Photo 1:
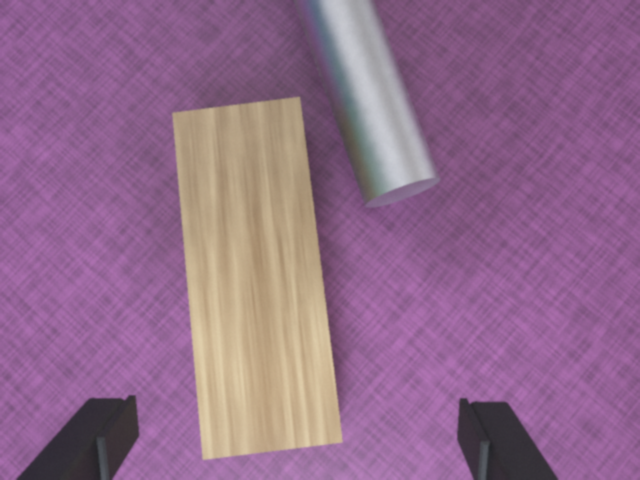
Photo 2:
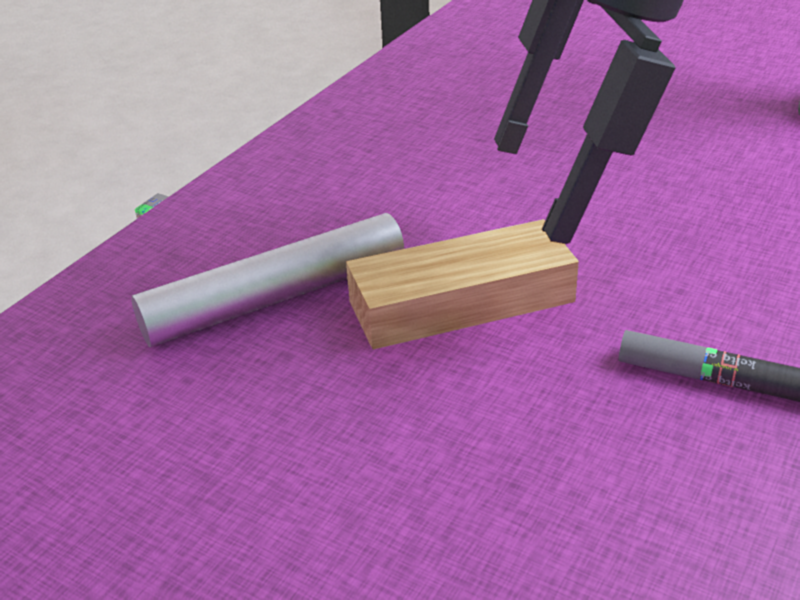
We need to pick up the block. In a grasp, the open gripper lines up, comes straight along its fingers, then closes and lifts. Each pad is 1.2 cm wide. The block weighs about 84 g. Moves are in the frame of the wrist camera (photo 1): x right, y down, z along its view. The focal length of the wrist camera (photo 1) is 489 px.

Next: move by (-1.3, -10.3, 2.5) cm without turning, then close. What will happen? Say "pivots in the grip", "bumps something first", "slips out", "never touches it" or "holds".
never touches it
